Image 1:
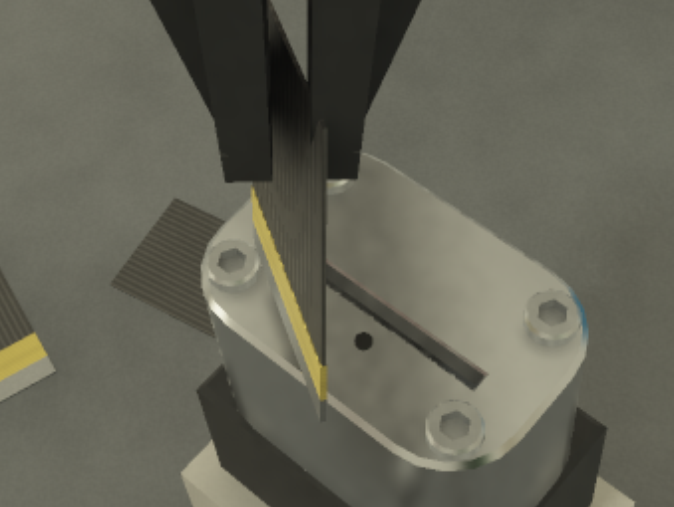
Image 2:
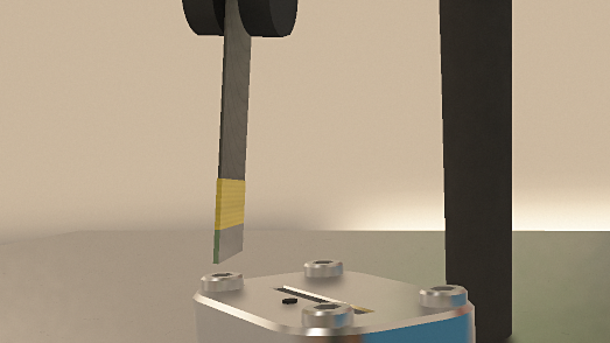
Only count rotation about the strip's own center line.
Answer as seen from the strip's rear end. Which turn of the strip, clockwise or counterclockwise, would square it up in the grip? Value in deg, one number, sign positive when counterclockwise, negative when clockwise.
-16
